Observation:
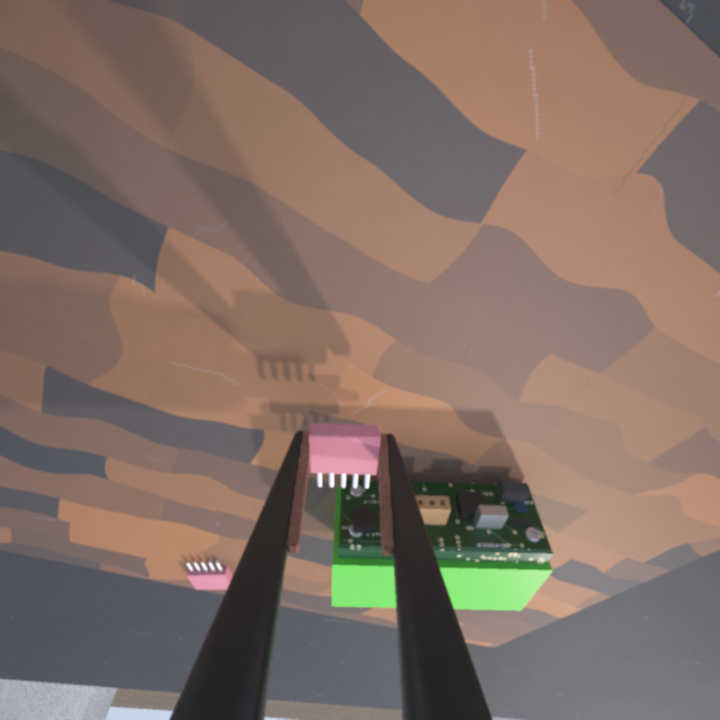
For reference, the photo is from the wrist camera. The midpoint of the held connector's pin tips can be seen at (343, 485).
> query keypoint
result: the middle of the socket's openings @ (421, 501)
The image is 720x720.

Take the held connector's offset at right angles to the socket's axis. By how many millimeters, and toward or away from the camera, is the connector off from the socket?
6.4 mm toward the camera.
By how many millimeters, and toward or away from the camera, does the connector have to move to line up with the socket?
6.4 mm away from the camera.
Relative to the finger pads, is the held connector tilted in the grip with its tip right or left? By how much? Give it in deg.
0 deg
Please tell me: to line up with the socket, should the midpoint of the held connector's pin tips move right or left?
Right
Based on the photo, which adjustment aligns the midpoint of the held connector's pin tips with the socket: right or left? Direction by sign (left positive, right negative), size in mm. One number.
-24.6
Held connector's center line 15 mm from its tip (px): (344, 454)
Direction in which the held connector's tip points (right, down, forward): [-0.05, 0.77, 0.63]
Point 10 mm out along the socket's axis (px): (425, 484)
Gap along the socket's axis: 10.9 mm
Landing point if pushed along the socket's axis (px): (342, 505)
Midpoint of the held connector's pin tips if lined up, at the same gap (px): (426, 482)
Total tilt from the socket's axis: 0 deg
